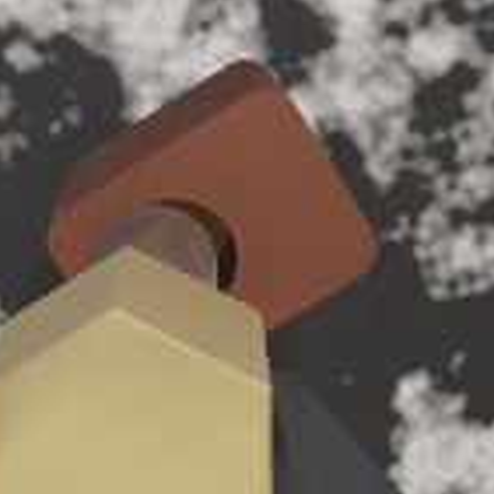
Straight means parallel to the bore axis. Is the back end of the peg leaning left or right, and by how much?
Left, 2°
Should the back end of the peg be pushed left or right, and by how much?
Right, 2°
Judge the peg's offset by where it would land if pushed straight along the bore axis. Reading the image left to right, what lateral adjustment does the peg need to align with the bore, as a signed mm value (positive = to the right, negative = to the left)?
+3.9 mm
